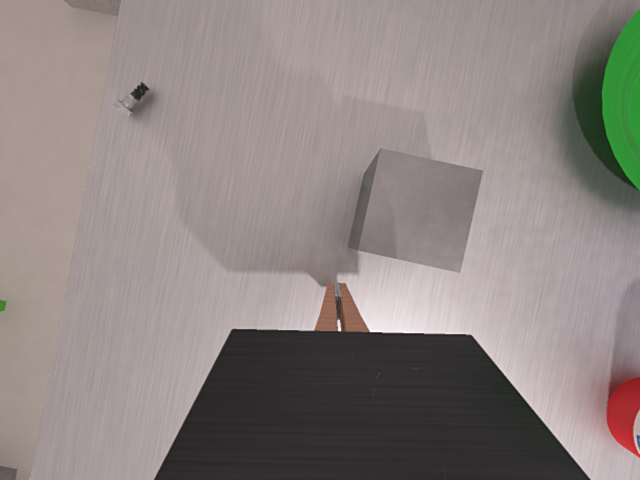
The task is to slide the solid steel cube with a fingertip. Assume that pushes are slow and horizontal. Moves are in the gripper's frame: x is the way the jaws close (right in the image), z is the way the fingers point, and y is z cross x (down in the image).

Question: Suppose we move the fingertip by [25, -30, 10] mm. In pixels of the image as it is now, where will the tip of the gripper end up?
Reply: [378, 240]

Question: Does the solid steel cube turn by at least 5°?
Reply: No

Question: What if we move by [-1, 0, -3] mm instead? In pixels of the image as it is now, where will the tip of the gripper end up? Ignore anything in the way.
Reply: [334, 295]

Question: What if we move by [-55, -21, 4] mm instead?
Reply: [242, 256]

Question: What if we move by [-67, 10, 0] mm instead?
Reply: [224, 305]
